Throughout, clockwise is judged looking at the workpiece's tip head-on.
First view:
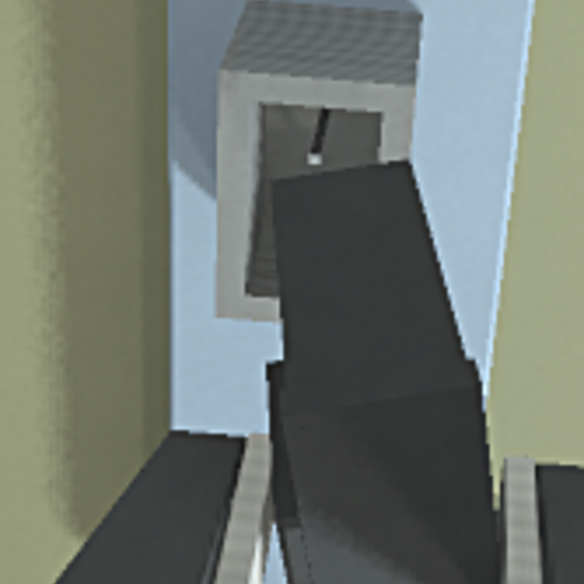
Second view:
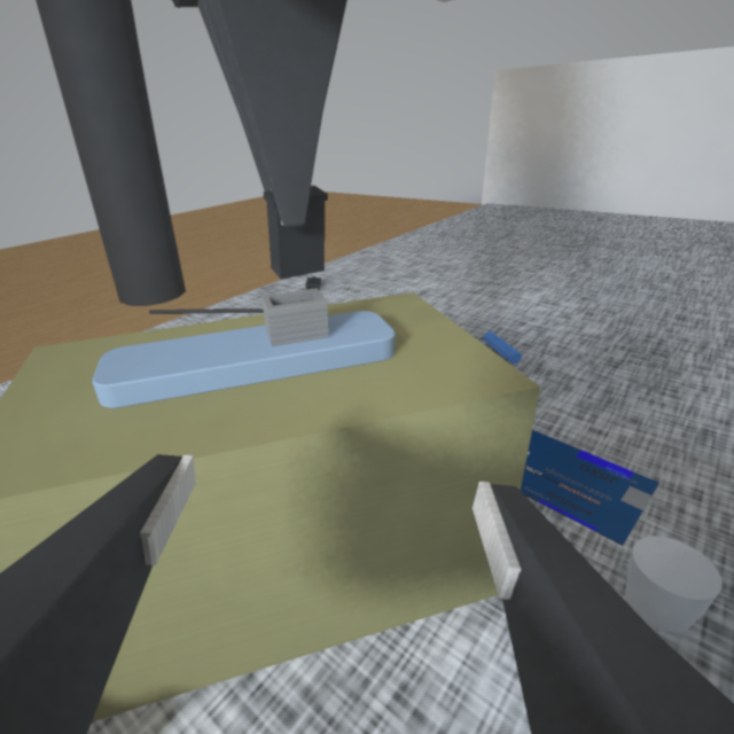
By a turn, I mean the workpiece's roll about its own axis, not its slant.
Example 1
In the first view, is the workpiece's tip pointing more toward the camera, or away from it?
away
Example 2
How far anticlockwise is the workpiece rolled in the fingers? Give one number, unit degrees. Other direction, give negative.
-11
